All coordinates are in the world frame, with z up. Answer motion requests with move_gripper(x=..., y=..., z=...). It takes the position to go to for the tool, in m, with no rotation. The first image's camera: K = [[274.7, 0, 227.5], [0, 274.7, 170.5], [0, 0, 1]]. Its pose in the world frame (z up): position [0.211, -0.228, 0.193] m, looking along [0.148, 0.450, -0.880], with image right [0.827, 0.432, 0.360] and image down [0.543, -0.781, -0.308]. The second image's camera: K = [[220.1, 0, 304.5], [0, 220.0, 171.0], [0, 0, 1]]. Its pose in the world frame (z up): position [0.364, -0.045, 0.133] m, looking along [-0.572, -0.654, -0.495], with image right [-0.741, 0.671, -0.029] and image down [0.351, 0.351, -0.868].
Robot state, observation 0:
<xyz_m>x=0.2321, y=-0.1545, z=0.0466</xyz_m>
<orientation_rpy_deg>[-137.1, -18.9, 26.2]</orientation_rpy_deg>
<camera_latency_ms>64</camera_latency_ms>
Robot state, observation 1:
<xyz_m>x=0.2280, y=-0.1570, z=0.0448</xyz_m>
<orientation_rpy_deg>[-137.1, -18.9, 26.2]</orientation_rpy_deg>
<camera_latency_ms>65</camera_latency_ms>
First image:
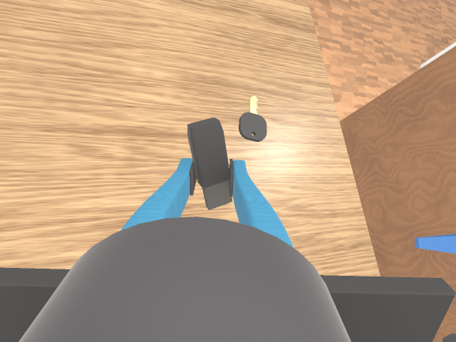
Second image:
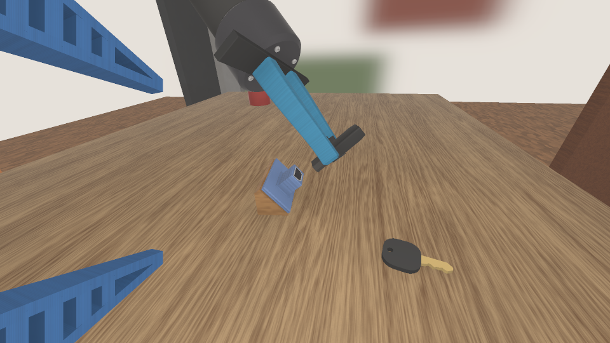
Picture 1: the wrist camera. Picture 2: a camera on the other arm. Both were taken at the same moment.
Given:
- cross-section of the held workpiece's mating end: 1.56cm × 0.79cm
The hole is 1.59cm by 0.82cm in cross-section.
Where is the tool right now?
x=0.2280, y=-0.1570, z=0.0448
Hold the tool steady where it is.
move_gripper(x=0.2280, y=-0.1570, z=0.0448)
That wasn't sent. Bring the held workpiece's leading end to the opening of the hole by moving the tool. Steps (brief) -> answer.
Now at x=0.2280, y=-0.1570, z=0.0448
Move by x=0.0077, y=-0.0144, z=-0.0101
x: 0.2280 + 0.0077 = 0.2357
y: -0.1570 - 0.0144 = -0.1714
z: 0.0448 - 0.0101 = 0.0347
So: move_gripper(x=0.2357, y=-0.1714, z=0.0347)
